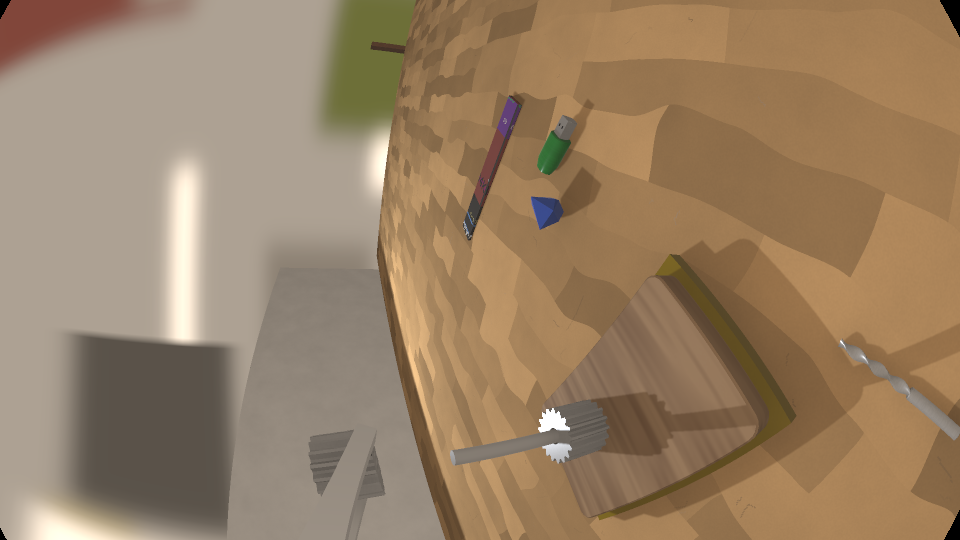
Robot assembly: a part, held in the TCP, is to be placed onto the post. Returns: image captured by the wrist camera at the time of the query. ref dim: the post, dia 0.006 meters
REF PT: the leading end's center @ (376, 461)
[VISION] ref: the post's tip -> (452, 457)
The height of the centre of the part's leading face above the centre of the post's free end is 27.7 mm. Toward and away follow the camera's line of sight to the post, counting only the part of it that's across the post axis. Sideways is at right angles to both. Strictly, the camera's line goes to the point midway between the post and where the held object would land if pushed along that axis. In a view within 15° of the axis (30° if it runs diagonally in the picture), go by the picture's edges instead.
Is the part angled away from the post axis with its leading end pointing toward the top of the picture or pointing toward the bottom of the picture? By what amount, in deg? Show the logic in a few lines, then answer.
Leading end at (376, 461)
20 mm back along its center line: (320, 469)
If it were straight, that would be at (318, 464)
The difference has a component of 5.7 px toward the bottom of the picture
At about 2.86 px/mm, that's 5.7 / 2.86 = 2.0 mm
Its rear end leans asin(2.0 / 20) = 6° that way, so its leading end points toward the top of the picture
Final answer: up, 6 deg
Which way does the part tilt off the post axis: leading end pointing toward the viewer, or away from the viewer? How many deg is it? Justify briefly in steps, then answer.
If it were straight, the part would be seen about 87° from end-on
It's seen about 94° from end-on
Its rear end leans 94 - 87 = 7° away from the viewer, so its leading end points toward the viewer
Final answer: toward, 7 deg
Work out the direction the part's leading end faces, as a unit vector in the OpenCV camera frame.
[0.94, -0.14, 0.32]
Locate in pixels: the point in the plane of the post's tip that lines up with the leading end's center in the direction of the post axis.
(453, 452)
